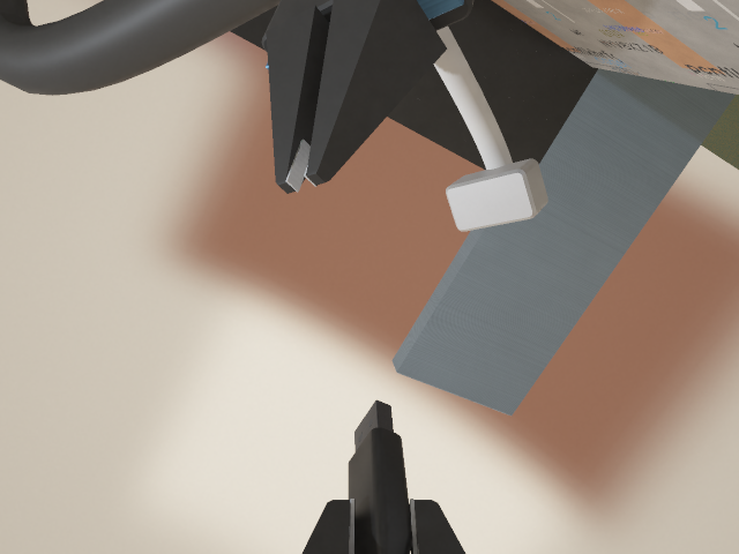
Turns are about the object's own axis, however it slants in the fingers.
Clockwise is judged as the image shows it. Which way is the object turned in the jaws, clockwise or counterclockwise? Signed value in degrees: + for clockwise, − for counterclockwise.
29

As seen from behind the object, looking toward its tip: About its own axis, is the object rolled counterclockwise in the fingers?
No

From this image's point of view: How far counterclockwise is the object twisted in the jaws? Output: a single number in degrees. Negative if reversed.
-29

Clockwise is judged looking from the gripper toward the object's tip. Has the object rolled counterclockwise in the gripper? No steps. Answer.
No
